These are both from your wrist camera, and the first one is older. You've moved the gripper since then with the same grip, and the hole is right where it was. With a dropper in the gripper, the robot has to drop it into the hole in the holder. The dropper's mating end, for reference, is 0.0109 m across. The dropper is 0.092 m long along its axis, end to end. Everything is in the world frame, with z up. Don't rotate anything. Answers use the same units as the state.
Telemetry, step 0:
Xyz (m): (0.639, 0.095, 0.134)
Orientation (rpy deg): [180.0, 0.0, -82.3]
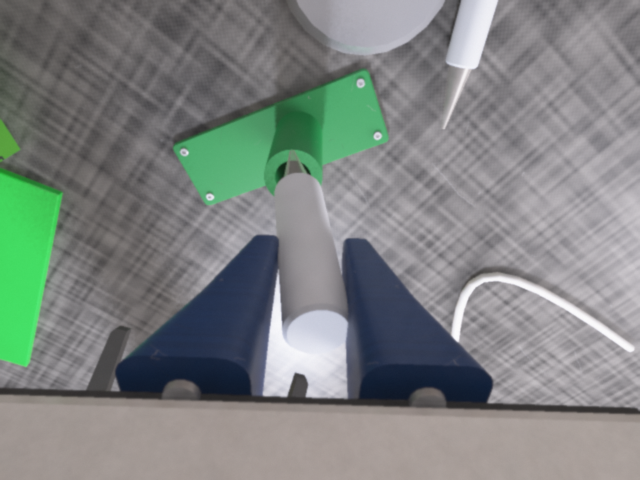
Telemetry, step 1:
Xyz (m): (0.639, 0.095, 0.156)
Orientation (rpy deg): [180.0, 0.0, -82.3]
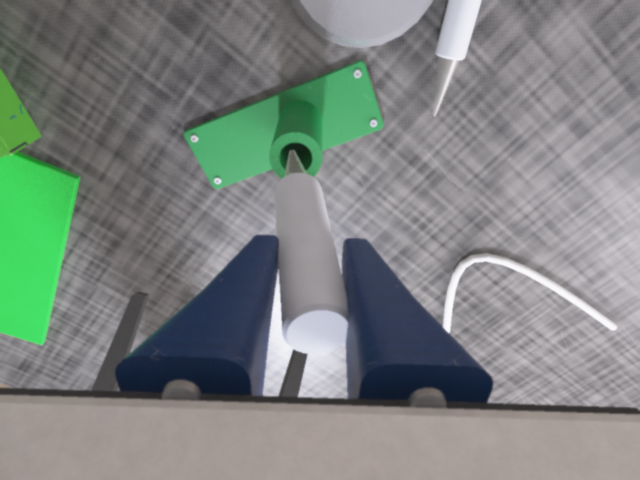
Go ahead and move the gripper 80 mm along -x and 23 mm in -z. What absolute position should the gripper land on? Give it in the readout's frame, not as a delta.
(0.559, 0.095, 0.133)

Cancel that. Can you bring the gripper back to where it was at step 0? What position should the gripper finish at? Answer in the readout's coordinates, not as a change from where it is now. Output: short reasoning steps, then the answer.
Now at (0.639, 0.095, 0.156)
Move by (0.000, 0.000, -0.022)
x: 0.639 + 0.000 = 0.639
y: 0.095 + 0.000 = 0.095
z: 0.156 - 0.022 = 0.134
=> (0.639, 0.095, 0.134)
